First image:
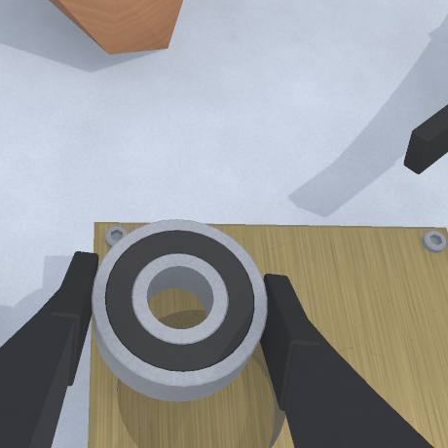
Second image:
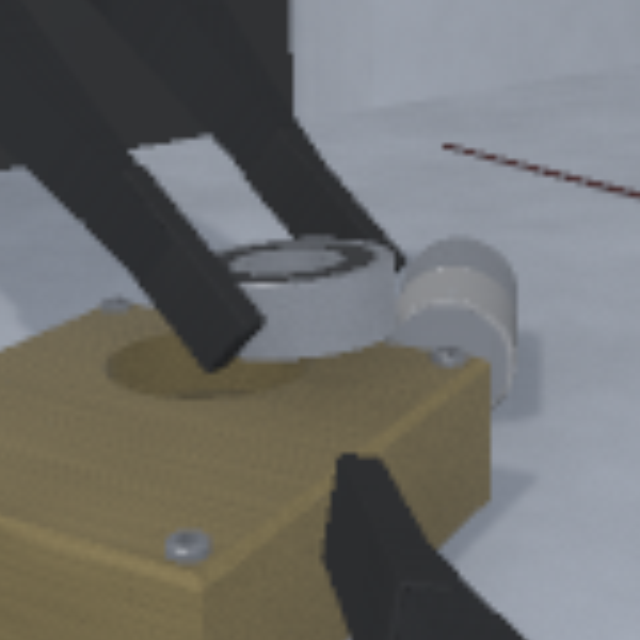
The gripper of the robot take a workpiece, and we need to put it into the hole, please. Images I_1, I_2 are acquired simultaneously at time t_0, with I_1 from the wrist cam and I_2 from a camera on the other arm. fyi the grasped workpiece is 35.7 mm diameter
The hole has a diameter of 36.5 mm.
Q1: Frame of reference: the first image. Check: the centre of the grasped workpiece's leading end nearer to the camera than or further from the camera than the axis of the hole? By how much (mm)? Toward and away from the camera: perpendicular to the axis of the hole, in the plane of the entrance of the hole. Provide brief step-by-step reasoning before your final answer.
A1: The first image: lower end at (175, 317), hole at (202, 389)
The second image: lower end at (291, 328), hole at (207, 361)
Let g be the gap along the axis, d the offset away from the first image's camera, and s the offset to the right in the first image
s ≈ -10.0 mm
In the first image it looks 11.3 mm out along the axis: 0.33 g + 0.94 d + 0.09 s = 11.3
In the second image it looks 5.0 mm out along the axis: 0.94 g - 0.27 d - 0.2 s = 5.0
Solving: g = 6.3 mm, d = 10.8 mm
So: further, 10.8 mm
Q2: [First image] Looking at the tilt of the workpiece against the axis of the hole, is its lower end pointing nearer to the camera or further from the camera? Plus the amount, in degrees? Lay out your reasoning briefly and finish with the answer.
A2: If it were straight, the workpiece would be seen about 24° from end-on
It's seen about 21° from end-on
Its top leans 24 - 21 = 3° nearer to the camera, so its lower end points further from the camera
So: further, 3 deg
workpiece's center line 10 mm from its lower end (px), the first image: (179, 300)
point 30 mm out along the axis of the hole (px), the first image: (224, 335)
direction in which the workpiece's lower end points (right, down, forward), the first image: [-0.07, 0.52, 0.85]
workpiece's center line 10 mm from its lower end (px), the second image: (287, 272)
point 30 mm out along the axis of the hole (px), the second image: (199, 194)
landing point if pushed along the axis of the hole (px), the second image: (292, 363)
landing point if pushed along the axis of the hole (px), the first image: (172, 328)
